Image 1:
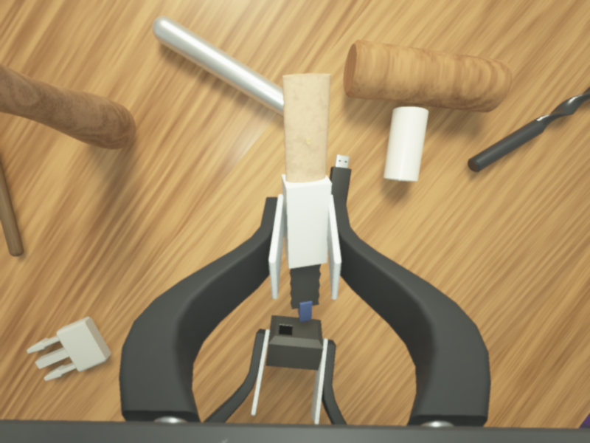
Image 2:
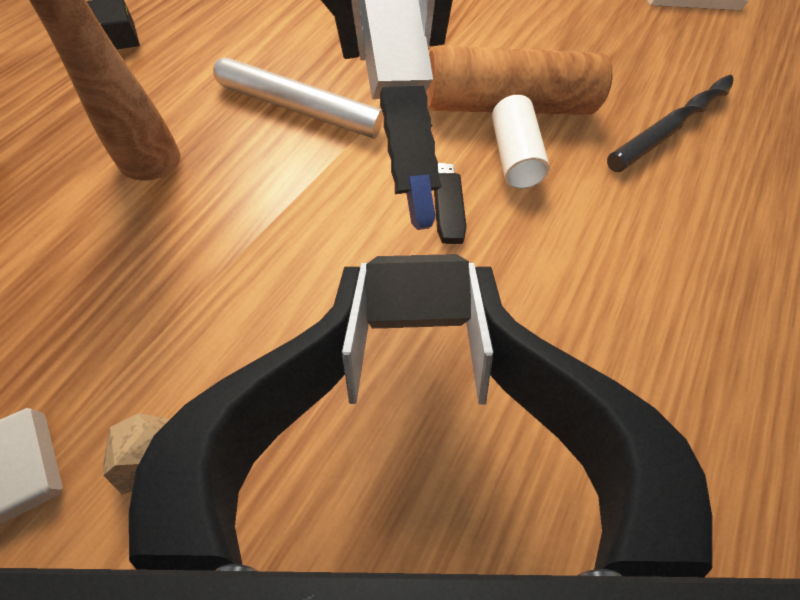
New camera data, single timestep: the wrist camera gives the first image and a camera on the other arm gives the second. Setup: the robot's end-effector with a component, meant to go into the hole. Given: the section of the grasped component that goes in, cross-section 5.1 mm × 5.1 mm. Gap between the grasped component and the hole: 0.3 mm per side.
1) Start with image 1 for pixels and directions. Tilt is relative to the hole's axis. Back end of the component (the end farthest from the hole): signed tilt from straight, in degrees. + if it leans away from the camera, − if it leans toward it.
-10°

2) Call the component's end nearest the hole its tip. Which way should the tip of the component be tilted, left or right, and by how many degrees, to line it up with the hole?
Left, 7 degrees

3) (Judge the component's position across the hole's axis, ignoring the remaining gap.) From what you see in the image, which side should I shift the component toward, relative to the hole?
The left

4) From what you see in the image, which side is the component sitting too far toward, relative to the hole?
The right

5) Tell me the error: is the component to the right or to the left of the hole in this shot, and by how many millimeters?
To the right, 7 millimeters
